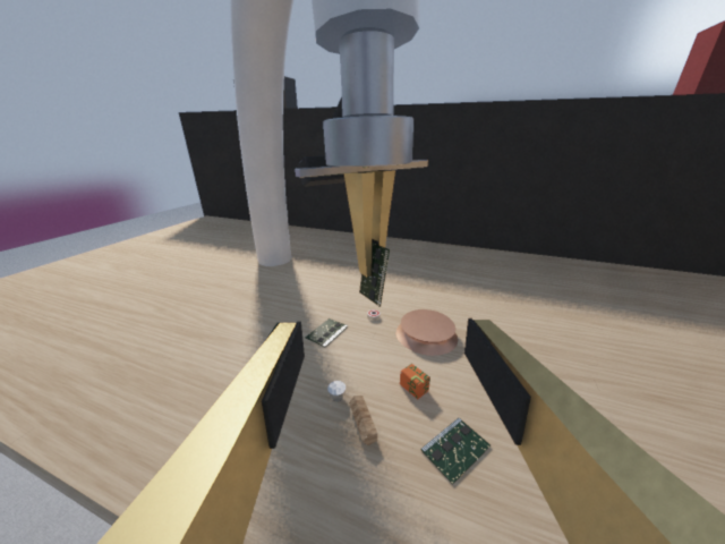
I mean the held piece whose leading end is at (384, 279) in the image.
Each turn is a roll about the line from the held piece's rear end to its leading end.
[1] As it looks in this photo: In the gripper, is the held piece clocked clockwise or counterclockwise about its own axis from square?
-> clockwise
